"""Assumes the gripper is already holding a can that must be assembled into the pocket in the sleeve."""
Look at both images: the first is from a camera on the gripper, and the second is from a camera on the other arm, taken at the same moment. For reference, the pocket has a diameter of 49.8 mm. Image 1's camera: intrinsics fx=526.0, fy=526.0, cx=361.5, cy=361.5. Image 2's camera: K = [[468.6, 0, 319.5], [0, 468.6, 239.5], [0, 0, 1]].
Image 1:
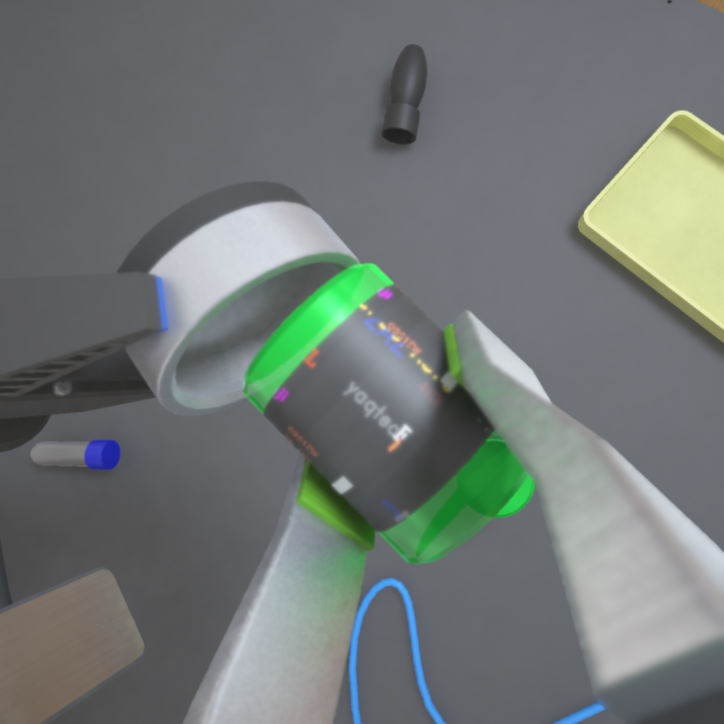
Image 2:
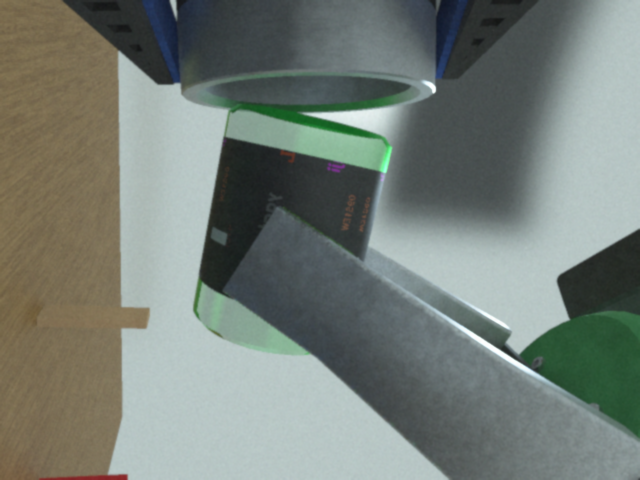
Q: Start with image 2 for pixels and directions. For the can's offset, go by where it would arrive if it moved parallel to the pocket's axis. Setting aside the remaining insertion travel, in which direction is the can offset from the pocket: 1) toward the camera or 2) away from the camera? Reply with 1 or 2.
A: 2
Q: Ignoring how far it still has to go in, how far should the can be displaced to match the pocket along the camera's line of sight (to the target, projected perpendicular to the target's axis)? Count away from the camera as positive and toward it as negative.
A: -10.4 mm
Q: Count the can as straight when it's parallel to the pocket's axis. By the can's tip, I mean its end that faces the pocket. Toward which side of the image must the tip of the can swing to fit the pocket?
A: Left
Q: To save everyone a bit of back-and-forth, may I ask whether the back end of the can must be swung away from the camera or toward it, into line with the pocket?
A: Toward
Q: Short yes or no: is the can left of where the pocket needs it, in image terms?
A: No
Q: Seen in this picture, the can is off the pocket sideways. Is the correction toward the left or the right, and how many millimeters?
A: Toward the left, 0.7 mm
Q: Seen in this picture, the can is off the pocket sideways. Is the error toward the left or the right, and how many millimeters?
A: Toward the right, 0.7 mm
